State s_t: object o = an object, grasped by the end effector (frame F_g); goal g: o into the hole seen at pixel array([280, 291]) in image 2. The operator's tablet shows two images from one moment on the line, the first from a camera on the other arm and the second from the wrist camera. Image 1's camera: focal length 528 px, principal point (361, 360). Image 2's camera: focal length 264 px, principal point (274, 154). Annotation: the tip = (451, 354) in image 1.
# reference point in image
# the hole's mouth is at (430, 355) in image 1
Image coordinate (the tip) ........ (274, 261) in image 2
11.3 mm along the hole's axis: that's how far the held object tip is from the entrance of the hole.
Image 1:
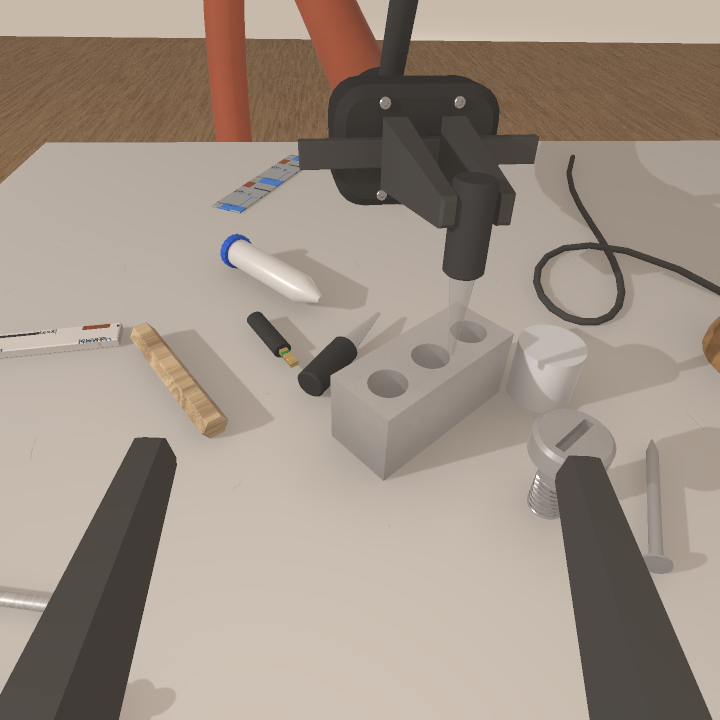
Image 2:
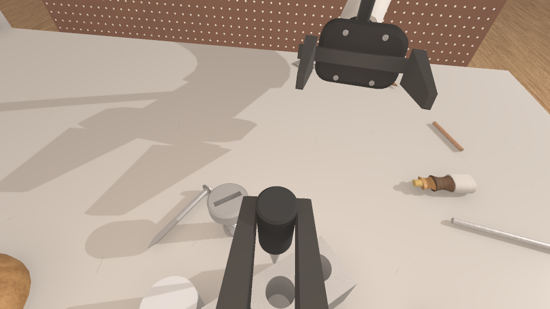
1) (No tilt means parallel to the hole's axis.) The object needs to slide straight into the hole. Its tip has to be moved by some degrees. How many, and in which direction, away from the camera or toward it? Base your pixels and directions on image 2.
5.1 degrees, toward the camera.
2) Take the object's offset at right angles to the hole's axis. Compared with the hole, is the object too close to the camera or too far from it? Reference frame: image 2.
Too far
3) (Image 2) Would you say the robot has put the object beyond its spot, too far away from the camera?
Yes
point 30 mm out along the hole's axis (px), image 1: (438, 301)
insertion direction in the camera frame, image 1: [-0.02, 0.75, 0.66]
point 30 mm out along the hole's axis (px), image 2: (283, 273)
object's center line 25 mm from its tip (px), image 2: (275, 247)
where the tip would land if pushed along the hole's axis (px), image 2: (273, 268)
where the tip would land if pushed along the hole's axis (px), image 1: (447, 373)
